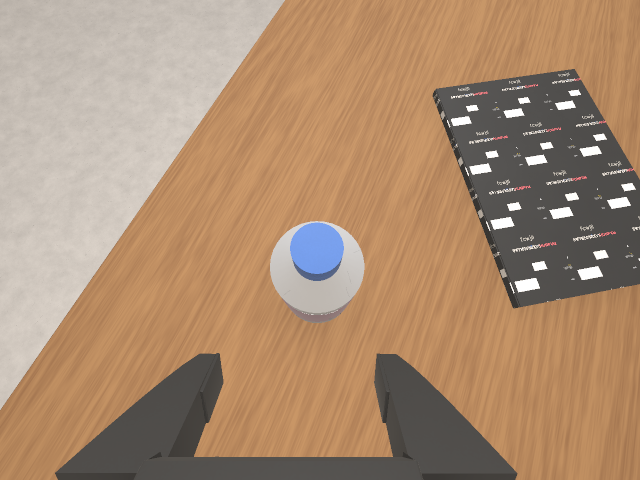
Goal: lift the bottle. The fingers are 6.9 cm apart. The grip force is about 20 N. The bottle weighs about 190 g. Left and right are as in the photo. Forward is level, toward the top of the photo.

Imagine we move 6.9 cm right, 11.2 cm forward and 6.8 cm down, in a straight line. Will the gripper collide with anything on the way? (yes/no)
yes

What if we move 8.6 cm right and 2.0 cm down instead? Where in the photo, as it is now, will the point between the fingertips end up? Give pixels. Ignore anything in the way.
[469, 365]

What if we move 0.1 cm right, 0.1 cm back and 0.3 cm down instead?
[301, 368]

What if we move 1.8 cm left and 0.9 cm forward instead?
[259, 347]
